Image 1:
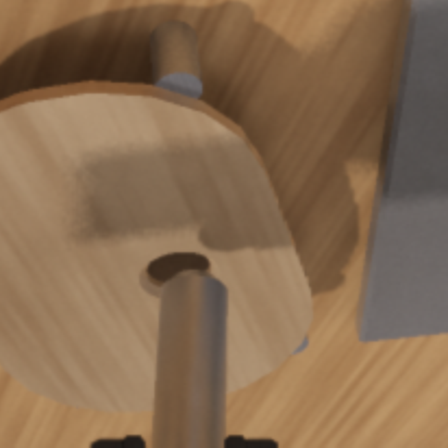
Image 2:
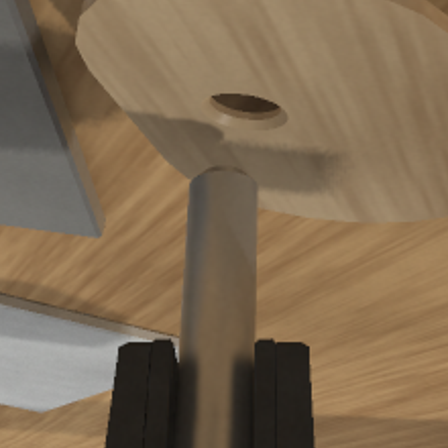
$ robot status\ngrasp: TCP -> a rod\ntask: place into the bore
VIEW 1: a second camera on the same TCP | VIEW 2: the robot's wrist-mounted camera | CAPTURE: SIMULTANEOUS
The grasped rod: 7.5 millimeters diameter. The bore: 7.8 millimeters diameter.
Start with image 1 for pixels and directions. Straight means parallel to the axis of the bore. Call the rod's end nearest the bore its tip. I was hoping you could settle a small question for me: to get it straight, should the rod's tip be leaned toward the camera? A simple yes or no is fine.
No
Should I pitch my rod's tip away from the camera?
Yes.
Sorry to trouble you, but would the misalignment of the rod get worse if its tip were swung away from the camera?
No
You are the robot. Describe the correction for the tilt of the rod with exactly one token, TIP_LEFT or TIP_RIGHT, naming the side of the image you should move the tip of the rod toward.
TIP_LEFT
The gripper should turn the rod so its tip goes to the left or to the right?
So the tip goes to the left.
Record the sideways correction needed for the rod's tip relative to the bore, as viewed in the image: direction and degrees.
Left, 7°
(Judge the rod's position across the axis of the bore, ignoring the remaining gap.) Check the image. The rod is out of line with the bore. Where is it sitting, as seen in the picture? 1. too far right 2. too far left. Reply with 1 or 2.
1
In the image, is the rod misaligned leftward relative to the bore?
No
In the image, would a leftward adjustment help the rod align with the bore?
Yes
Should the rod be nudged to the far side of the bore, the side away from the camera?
Yes
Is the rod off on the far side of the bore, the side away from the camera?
No
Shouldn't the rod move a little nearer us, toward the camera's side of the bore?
No
